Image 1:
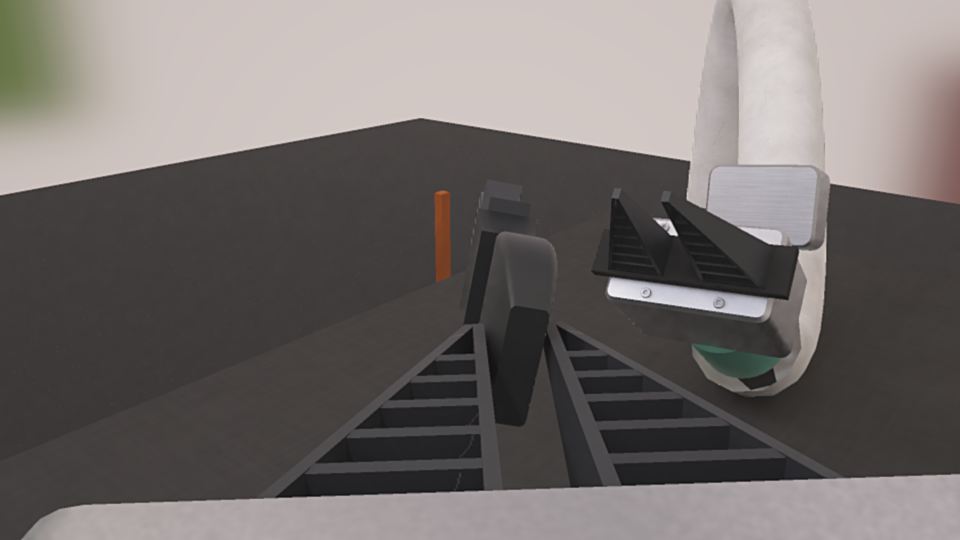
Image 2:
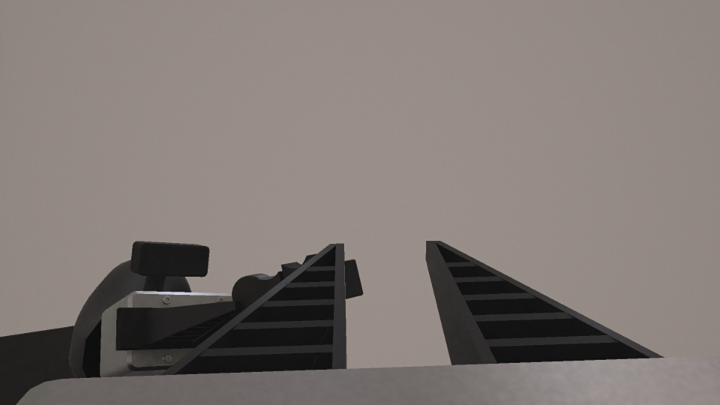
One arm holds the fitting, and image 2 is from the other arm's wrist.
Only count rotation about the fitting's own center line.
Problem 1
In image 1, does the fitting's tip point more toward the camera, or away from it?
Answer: away
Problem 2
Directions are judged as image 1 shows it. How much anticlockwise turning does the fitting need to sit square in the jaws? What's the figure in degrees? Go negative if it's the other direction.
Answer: 12
